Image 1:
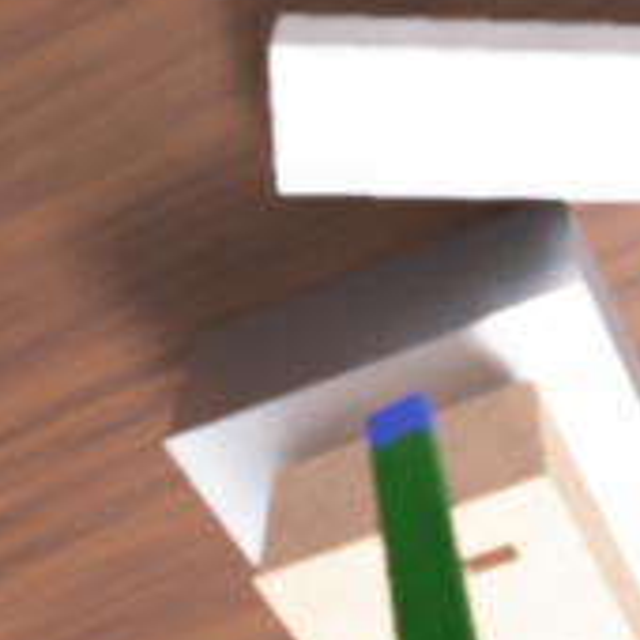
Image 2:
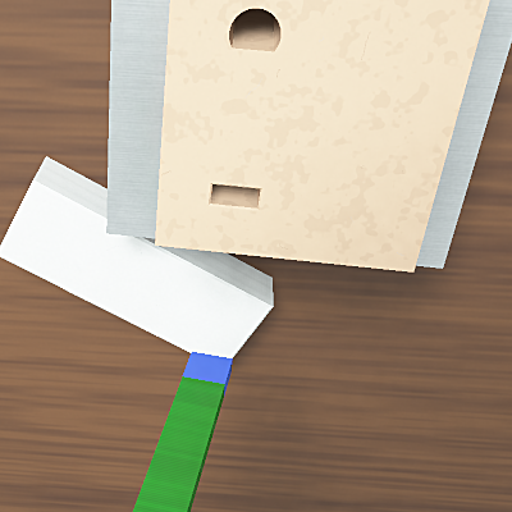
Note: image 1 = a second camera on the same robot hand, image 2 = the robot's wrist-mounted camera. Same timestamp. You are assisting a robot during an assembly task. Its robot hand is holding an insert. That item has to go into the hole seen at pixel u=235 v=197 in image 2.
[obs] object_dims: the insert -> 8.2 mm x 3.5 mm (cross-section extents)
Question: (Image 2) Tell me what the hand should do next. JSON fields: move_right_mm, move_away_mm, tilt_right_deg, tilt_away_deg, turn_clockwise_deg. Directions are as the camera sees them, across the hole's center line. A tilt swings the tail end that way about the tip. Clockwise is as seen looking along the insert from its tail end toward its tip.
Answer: {"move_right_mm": 1.9, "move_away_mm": -34.0, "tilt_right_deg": 8, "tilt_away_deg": -1, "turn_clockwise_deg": 2}
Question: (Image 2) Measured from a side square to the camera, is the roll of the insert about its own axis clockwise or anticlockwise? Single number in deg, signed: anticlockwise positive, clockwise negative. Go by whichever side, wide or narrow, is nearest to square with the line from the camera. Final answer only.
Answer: +10.8
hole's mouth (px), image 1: (491,559)
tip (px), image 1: (397,412)
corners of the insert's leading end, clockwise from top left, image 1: (364,417), (419,390), (430,408), (376,435)
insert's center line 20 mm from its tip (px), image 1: (413,502)
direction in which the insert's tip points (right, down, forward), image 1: [-0.18, -0.46, 0.87]
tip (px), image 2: (211,361)
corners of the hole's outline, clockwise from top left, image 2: (212,184), (260,189), (257,209), (210,204)
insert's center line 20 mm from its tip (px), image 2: (189,429)
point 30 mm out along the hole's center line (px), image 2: (228,287)
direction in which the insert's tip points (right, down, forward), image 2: [0.25, -0.55, 0.79]
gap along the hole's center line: 4.5 mm
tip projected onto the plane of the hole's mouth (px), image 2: (212,348)
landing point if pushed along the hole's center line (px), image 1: (398,393)
